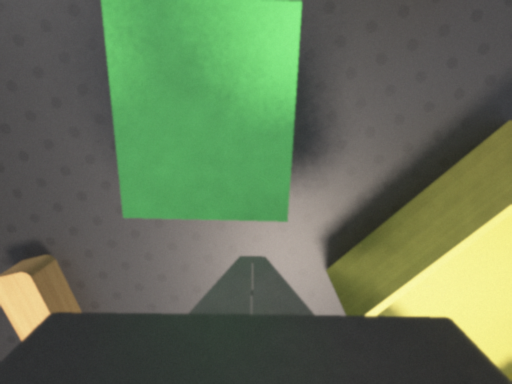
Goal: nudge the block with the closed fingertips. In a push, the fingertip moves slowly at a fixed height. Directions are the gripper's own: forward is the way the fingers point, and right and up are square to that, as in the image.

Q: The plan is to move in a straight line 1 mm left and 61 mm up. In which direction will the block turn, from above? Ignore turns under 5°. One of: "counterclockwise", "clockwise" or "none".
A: counterclockwise
